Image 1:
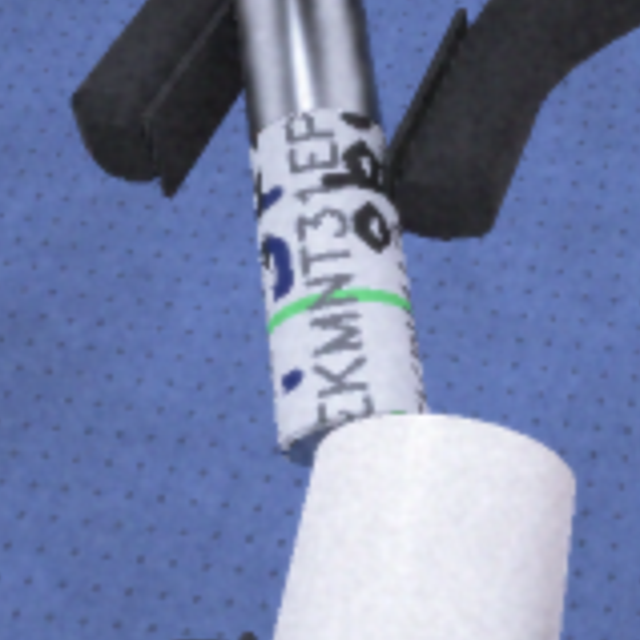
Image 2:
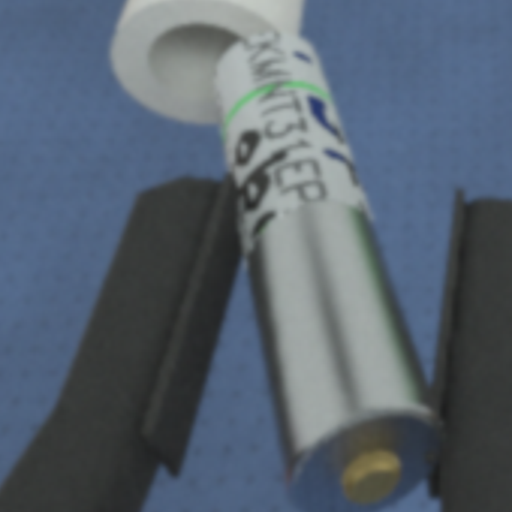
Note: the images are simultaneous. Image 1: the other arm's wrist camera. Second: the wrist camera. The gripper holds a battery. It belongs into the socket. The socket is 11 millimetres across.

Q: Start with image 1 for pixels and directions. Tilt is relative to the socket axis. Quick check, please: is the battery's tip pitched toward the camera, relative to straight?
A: No
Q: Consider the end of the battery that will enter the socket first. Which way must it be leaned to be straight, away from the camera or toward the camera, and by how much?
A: Toward the camera, 5°
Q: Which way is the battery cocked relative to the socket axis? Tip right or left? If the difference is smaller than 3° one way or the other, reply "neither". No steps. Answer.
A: right
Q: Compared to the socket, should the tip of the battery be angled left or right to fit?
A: Left.
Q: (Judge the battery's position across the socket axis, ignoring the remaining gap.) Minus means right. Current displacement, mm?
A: 6 mm
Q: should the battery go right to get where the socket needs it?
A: yes
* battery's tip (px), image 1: (357, 444)
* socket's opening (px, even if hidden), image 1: (446, 475)
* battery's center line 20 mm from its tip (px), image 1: (325, 201)
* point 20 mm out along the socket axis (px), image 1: (485, 242)
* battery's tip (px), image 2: (266, 74)
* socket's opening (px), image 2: (203, 63)
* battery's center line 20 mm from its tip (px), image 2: (302, 210)
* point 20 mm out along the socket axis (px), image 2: (160, 228)
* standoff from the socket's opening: 2 mm
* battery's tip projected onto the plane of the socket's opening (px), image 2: (269, 61)
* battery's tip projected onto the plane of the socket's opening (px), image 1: (351, 469)
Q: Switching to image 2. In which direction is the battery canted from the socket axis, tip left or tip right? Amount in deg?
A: 14° left
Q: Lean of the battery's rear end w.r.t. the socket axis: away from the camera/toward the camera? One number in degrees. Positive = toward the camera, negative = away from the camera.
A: 12
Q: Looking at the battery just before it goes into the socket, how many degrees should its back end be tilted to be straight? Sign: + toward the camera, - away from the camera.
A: -12°
